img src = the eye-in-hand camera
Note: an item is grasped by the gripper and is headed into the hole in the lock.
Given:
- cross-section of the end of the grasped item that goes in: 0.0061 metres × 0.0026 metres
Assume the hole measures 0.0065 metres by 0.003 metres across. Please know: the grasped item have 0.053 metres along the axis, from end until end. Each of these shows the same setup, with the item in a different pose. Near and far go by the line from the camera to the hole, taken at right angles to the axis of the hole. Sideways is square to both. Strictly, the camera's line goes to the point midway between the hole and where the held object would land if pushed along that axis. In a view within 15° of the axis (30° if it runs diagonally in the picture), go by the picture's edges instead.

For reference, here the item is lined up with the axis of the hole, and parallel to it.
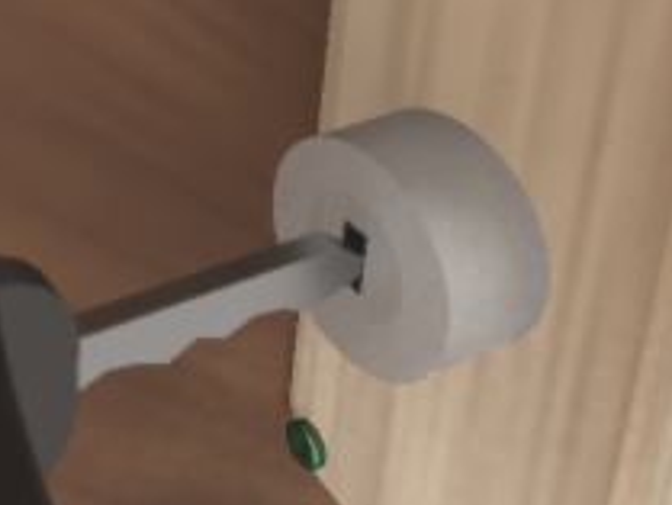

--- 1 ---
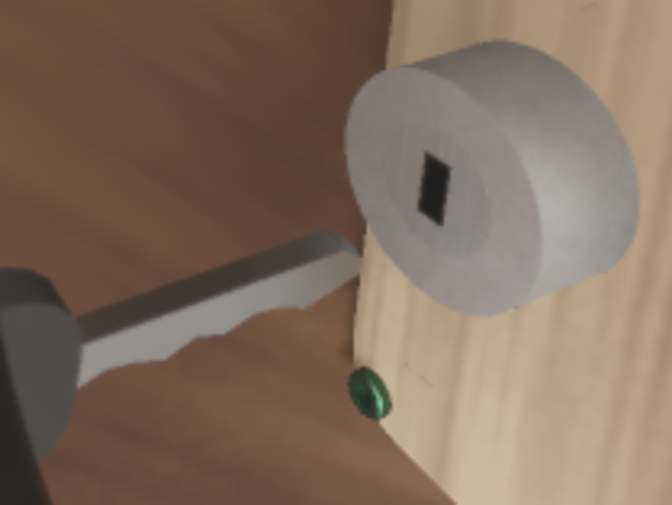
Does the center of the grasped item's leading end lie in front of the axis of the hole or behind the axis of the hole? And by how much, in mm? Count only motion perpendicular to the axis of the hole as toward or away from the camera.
Behind, 6.7 mm

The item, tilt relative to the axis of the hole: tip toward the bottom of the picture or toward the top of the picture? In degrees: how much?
0°

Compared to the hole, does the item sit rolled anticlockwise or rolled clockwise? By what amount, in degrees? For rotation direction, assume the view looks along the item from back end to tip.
Clockwise, 9°

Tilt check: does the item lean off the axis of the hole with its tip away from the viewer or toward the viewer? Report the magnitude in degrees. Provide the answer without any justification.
0°

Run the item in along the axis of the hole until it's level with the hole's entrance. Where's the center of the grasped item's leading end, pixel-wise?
(404, 236)

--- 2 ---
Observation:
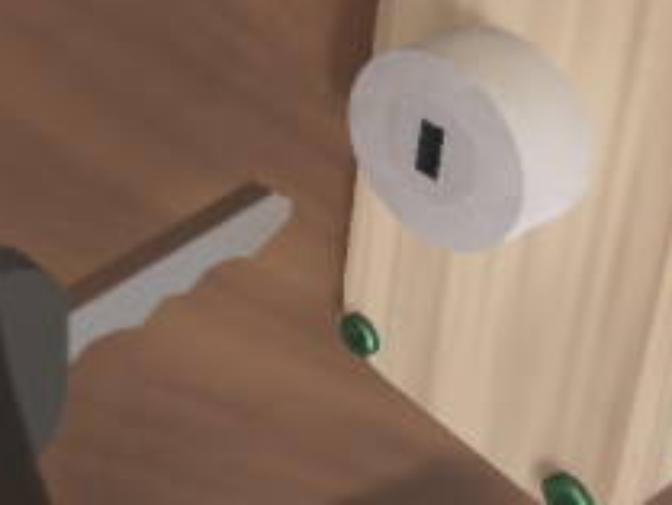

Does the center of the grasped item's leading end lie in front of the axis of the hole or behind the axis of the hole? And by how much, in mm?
In front, 0.7 mm

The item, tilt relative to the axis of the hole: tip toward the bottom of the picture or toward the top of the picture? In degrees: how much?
Up, 6°

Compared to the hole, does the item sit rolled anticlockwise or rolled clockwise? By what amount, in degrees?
0°

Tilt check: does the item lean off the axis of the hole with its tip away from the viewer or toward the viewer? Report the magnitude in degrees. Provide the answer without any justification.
Away, 4°

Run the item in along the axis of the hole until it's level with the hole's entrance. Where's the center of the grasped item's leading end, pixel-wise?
(429, 139)

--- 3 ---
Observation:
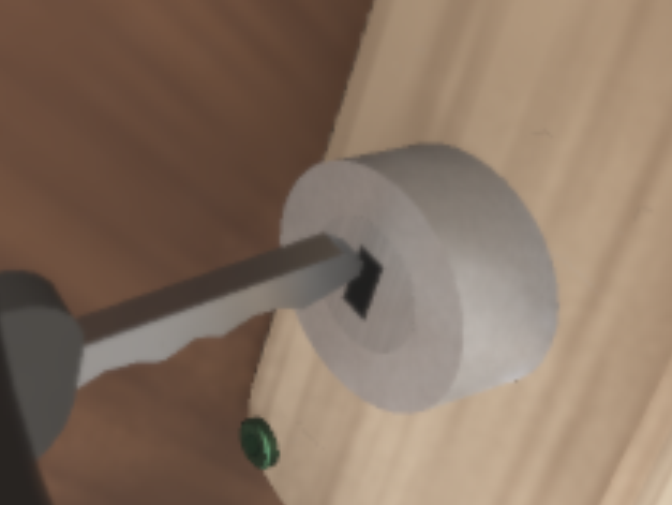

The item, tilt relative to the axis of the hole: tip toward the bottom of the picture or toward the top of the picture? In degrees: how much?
Up, 4°

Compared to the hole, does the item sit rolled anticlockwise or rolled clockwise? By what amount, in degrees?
Clockwise, 4°

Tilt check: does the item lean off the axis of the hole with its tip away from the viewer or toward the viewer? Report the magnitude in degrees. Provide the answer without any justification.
Toward, 5°

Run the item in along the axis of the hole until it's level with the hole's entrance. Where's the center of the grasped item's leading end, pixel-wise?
(361, 254)

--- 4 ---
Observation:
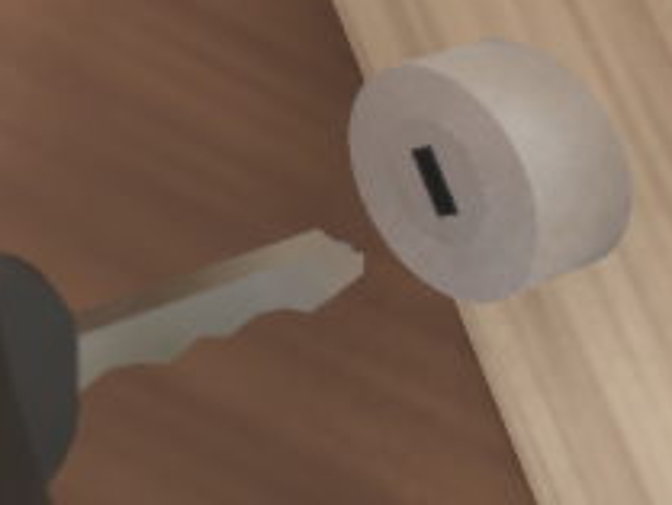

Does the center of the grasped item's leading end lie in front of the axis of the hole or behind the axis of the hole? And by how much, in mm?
Behind, 3.6 mm

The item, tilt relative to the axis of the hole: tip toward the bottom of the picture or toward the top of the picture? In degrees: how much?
0°

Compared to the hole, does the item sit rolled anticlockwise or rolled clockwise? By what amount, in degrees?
Clockwise, 36°

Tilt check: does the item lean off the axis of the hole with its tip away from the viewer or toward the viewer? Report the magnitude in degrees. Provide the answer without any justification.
0°

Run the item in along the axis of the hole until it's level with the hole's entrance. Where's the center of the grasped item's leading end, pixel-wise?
(429, 228)

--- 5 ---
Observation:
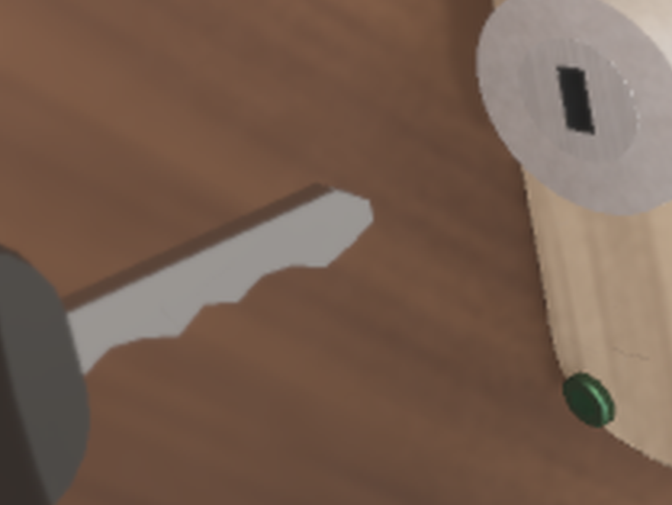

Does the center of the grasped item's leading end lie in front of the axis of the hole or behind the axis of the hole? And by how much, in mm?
Behind, 4.5 mm

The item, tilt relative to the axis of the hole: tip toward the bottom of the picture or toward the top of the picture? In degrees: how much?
Up, 2°

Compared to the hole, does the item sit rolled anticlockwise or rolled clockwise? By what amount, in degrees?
Clockwise, 1°

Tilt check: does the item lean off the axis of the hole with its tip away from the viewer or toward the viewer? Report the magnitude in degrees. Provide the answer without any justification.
Toward, 7°

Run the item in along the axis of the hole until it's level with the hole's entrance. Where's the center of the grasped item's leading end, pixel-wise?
(549, 126)

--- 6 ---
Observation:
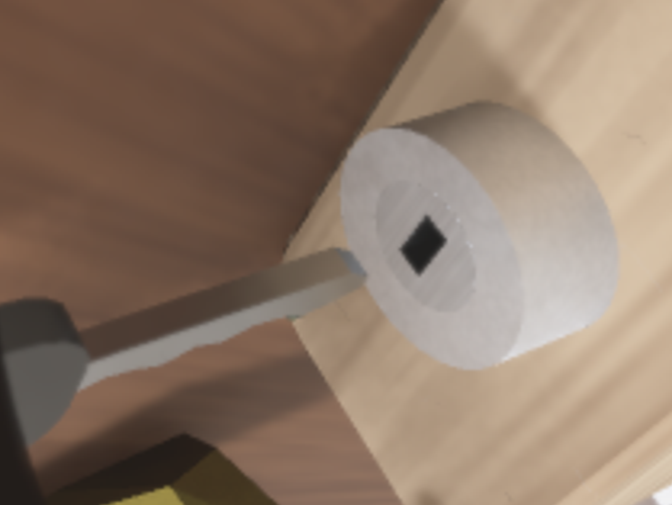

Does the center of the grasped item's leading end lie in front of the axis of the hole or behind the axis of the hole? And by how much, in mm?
0.0 mm

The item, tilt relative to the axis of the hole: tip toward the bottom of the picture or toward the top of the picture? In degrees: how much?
0°

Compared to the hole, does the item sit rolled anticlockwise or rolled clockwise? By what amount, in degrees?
0°

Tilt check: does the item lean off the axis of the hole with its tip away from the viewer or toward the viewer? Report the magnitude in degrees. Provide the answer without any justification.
0°

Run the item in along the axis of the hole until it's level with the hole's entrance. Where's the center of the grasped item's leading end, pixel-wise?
(423, 245)
